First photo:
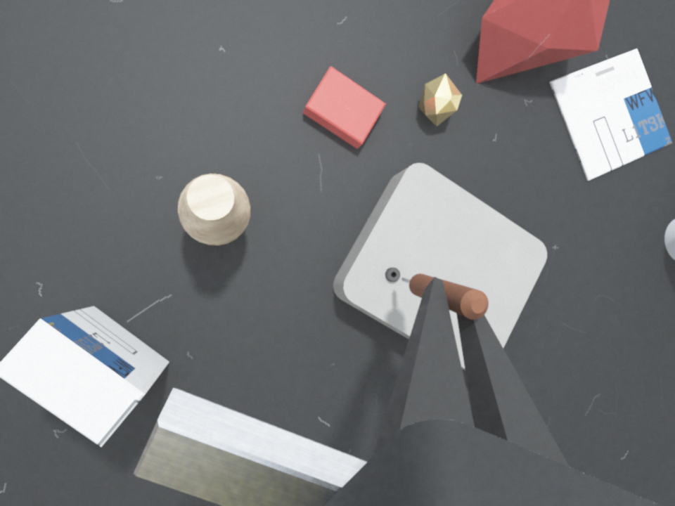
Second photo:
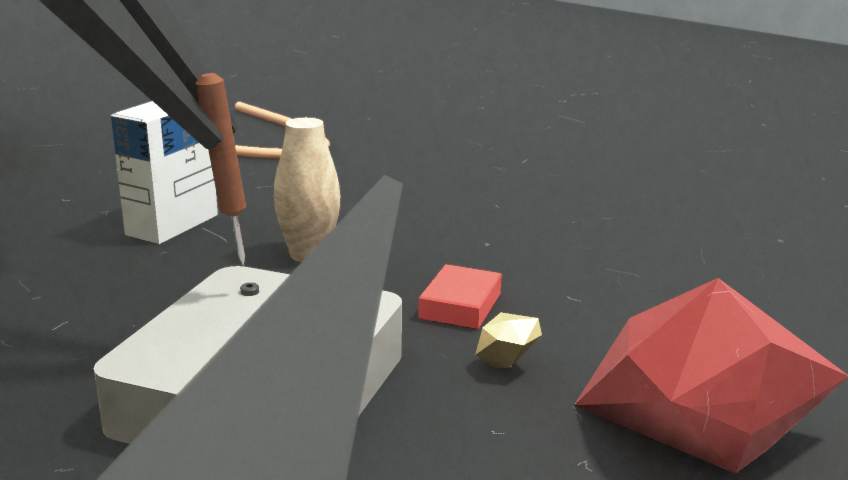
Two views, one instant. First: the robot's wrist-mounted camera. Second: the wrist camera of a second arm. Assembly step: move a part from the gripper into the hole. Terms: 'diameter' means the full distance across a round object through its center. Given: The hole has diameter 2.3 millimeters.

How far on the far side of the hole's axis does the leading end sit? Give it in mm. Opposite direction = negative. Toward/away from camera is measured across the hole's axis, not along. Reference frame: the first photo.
0.5

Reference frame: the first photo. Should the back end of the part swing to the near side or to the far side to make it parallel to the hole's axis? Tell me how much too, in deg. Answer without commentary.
1° to the far side

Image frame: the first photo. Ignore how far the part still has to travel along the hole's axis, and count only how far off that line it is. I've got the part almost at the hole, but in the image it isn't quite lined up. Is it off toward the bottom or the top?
bottom

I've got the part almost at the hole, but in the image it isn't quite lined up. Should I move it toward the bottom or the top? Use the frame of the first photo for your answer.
top

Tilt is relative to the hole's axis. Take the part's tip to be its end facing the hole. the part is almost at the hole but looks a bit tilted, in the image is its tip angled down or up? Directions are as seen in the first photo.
its tip is angled up.

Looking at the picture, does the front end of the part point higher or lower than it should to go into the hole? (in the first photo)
higher
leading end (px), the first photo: (401, 278)
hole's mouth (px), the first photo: (393, 274)
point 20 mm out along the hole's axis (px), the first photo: (413, 274)
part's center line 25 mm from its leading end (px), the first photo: (427, 287)
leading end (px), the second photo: (243, 264)
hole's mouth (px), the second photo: (249, 285)
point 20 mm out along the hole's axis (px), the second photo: (245, 224)
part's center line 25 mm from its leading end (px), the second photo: (228, 186)
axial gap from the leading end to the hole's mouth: 7.3 mm
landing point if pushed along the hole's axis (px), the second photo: (244, 286)
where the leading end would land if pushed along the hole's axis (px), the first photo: (395, 278)

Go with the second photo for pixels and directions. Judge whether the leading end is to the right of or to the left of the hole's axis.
left

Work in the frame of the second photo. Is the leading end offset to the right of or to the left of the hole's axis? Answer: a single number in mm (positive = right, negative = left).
-1.4
